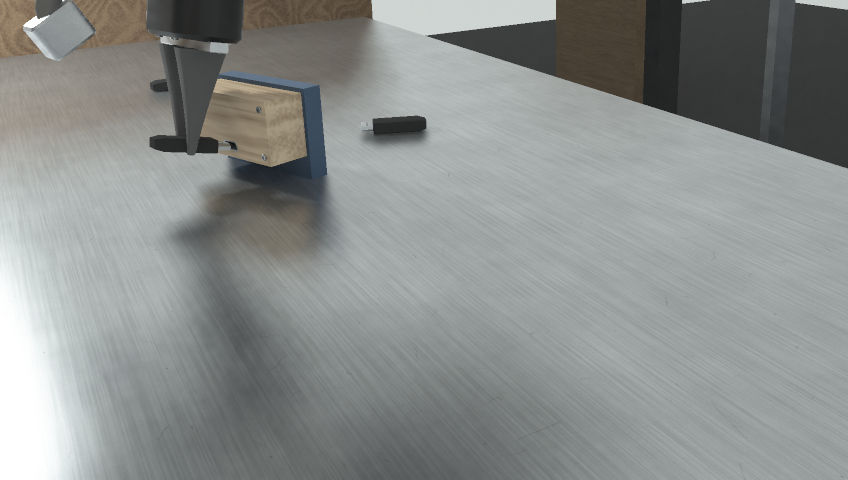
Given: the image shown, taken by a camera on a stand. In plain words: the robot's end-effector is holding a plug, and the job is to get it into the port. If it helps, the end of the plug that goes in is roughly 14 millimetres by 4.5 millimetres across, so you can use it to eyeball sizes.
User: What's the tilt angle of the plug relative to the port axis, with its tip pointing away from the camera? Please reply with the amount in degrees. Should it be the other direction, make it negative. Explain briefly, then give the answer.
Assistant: If it were straight, the plug would be seen about 57° from end-on
It's seen about 70° from end-on
Its rear end leans 70 - 57 = 13° away from the camera, so its tip points toward the camera
=> -13

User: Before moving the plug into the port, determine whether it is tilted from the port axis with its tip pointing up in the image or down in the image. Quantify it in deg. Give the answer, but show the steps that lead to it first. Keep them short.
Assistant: Tip at x=227, y=145
30 mm back along its center line: x=182, y=144
If it were straight, that would be at x=189, y=156
The difference has a component of 13.8 px up in the image
At about 1.57 px/mm, that's 13.8 / 1.57 = 8.8 mm
Its rear end leans asin(8.8 / 30) = 17° that way, so its tip points down in the image
=> down, 17°

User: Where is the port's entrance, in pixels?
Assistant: x=230, y=145

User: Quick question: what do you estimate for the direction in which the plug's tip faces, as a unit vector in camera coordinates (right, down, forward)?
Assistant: [0.86, -0.01, 0.52]

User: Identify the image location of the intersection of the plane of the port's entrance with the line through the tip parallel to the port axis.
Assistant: x=230, y=145

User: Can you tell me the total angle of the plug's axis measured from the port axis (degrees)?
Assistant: 21°
